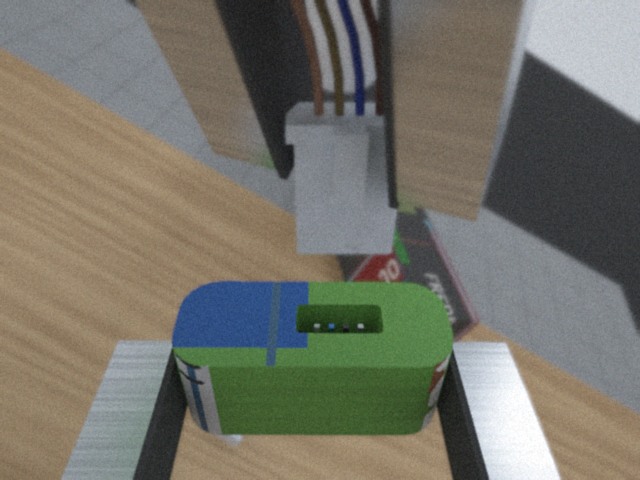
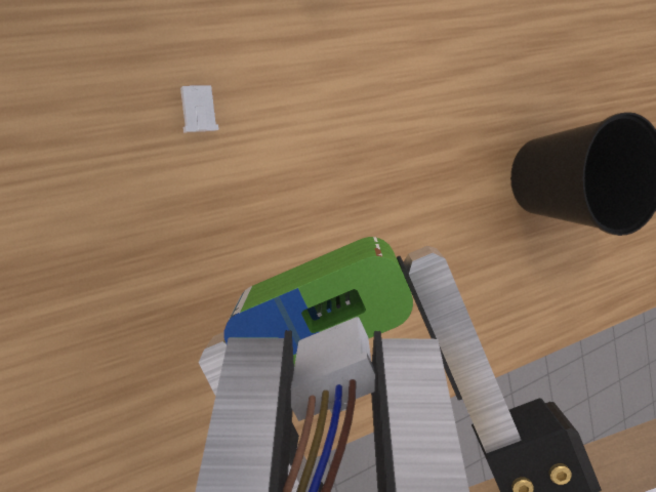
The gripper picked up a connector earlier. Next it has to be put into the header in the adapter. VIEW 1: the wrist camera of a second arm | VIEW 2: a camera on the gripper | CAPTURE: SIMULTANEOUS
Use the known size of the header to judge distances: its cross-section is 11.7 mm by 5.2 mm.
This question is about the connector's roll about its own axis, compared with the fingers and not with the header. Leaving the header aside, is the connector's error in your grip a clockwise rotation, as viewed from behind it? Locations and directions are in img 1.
No

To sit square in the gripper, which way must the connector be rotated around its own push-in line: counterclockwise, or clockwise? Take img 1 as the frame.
It must be rotated clockwise, by 24 degrees.
